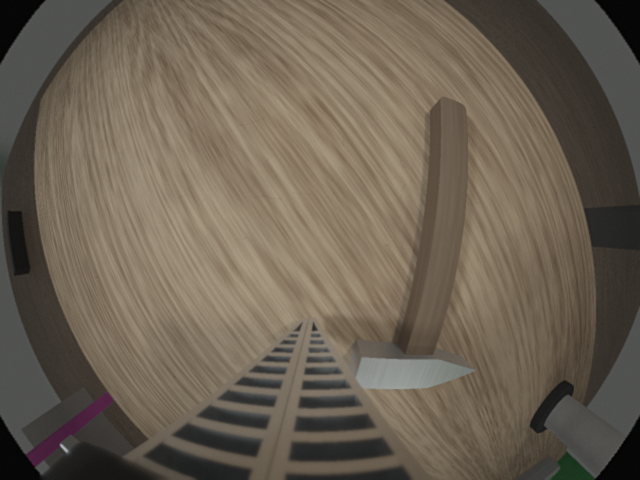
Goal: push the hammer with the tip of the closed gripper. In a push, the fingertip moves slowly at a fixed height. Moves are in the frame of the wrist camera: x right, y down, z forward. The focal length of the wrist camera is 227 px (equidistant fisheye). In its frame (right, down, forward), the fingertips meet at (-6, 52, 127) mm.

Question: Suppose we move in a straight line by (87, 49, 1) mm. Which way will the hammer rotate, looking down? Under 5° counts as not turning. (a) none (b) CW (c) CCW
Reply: c

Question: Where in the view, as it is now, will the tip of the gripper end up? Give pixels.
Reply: (431, 380)

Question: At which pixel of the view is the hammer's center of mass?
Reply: (411, 351)

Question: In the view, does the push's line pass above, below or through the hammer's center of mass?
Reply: Below it

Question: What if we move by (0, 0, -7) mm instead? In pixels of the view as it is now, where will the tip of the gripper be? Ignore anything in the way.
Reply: (309, 331)
